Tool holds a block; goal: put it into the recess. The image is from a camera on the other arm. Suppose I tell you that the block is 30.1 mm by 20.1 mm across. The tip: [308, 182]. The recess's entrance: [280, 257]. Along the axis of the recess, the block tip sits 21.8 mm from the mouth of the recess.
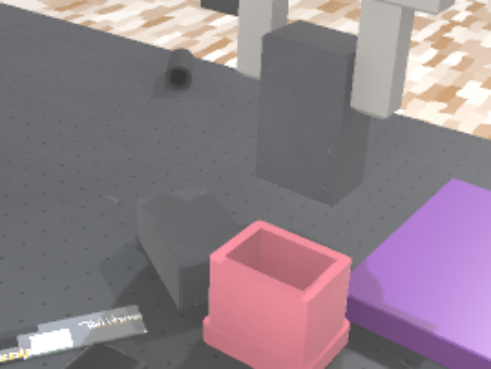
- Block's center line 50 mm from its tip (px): [321, 40]
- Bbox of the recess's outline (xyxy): [224, 227, 337, 291]
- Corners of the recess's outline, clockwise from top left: [224, 256], [261, 227], [337, 259], [303, 291]
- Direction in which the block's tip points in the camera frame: [-0.07, 0.87, 0.49]
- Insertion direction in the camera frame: [-0.06, 0.86, 0.50]
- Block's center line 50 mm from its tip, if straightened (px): [319, 41]
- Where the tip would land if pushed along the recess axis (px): [304, 236]
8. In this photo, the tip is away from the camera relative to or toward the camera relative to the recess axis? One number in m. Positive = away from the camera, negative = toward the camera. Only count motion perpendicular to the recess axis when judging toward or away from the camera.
0.014
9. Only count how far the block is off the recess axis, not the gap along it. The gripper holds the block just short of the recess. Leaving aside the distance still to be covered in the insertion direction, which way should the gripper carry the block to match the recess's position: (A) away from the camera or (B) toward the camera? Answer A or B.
B
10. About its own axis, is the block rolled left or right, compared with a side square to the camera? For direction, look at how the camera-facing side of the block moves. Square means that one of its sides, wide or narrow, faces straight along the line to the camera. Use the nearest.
Left
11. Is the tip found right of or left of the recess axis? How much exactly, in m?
Right, 0.008 m
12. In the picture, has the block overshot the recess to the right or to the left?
It has overshot to the right.
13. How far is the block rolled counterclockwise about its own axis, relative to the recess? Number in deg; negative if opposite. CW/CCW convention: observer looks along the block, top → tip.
0
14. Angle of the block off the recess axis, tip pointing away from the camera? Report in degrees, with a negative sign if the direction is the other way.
-1
